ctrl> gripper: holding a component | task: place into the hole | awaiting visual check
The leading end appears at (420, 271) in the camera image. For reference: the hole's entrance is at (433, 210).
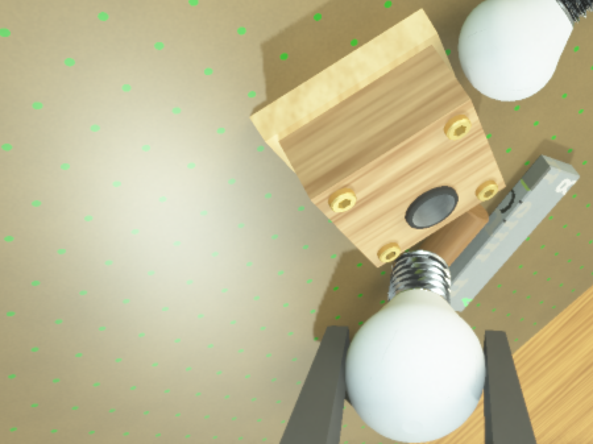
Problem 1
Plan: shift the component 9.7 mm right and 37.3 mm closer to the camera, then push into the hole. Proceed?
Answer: No. That move goes the wrong way. Tilt the component's rear end 20° right and 29° farther from the camera, pivoting on its leading end. Move the component 9.7 mm right and 37.3 mm farther from the camera. Then push it straight in.
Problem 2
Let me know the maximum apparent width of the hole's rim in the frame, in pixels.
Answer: 47 px
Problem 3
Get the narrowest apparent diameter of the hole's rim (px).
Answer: 23 px
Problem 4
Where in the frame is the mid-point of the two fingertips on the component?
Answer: (417, 339)
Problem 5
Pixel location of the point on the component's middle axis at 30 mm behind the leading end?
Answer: (414, 386)
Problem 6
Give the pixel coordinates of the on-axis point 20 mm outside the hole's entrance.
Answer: (471, 269)
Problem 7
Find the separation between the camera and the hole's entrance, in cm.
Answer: 19.6 cm
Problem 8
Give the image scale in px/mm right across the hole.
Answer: 3.8
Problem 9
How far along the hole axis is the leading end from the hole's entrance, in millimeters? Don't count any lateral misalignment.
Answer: 31.4 mm
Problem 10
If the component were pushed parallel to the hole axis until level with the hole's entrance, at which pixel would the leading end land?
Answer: (353, 158)
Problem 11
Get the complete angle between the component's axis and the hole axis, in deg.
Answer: 35°
